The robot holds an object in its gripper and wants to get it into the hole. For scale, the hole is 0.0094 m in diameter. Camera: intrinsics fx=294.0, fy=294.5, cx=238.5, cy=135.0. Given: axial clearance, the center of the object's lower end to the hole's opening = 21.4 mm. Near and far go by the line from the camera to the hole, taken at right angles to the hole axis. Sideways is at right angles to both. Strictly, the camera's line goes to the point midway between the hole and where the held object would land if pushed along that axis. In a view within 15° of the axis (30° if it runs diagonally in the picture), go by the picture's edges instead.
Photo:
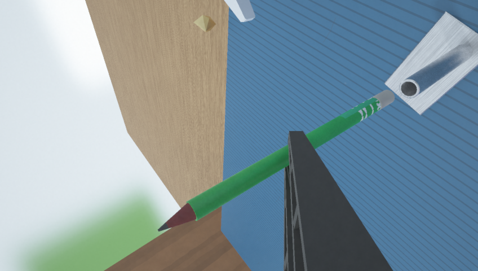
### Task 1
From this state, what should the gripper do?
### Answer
Move the object 3 mm toward the bottom of the picture and 2 mm to the far side. Then push it straight in.
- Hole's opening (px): (408, 88)
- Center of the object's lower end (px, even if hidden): (388, 96)
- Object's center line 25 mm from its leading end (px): (361, 111)
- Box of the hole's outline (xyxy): [400, 81, 416, 96]
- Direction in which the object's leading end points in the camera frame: [0.80, -0.39, 0.45]
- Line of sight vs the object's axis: 36 deg
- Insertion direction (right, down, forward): [0.79, -0.42, 0.45]
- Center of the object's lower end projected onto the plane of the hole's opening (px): (408, 83)
